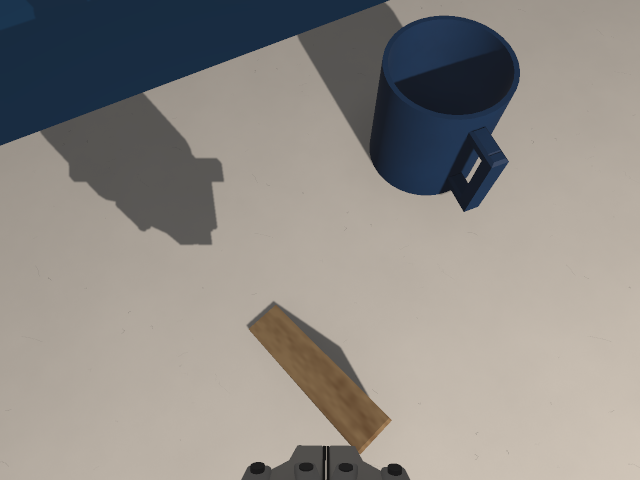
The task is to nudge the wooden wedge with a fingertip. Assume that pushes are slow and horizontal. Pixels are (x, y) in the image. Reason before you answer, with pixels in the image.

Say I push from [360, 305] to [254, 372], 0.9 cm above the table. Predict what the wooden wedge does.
Center of mass: [329, 389]
Looking along the push, its line passes 3.5 cm right of the center of mass.
Pushing on the right turns it counterclockwise.
Answer: It slides, and turns counterclockwise by about 55° (seen from above).
